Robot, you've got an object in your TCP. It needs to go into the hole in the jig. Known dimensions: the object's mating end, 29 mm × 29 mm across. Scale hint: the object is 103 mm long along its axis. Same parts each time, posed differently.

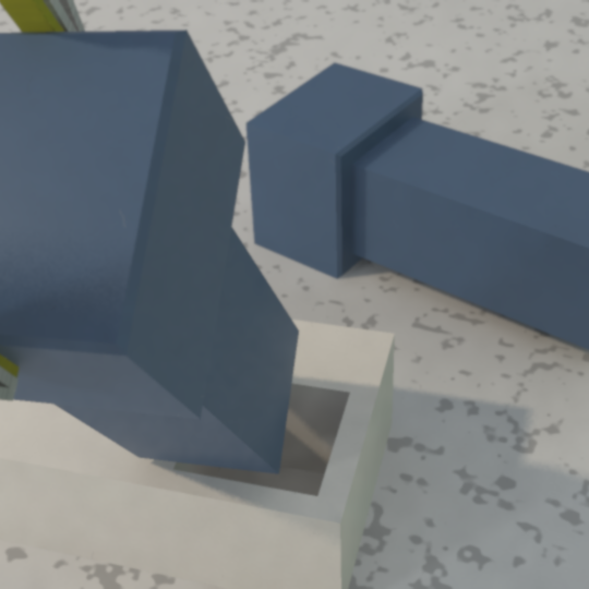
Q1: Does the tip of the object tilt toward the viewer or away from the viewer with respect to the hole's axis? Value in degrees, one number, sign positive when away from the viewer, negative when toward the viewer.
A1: 30

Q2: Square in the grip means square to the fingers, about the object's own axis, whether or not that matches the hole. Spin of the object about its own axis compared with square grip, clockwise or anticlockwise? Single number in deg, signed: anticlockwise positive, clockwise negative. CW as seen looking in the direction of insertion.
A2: 0

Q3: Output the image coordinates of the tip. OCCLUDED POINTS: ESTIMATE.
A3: (218, 394)

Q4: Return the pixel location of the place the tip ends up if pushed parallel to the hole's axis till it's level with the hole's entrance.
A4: (222, 431)

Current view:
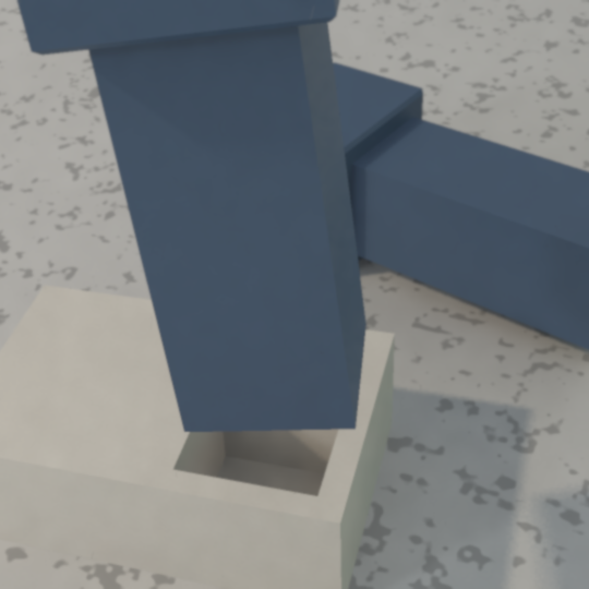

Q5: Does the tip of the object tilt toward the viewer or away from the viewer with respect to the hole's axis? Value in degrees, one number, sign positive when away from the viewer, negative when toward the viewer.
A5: -5

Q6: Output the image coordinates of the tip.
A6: (278, 376)

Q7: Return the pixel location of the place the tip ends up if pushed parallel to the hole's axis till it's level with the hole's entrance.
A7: (285, 491)

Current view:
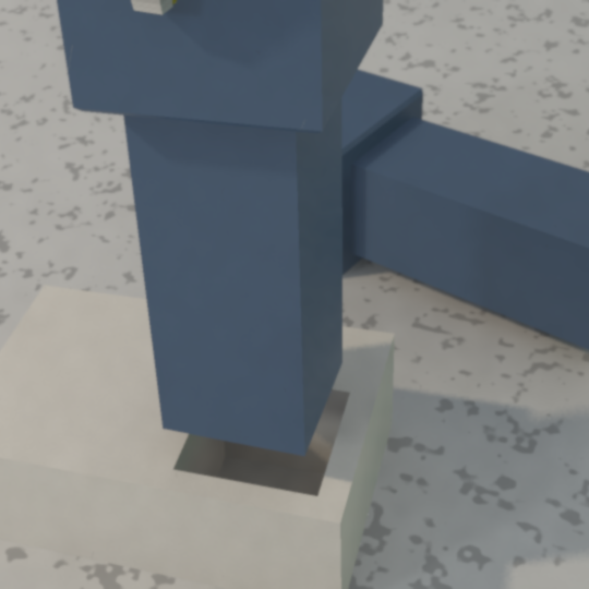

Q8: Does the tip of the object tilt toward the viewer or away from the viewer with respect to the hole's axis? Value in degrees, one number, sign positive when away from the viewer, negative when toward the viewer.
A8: -3

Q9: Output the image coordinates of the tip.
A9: (254, 394)

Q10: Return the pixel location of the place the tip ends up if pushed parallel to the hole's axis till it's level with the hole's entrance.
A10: (257, 422)
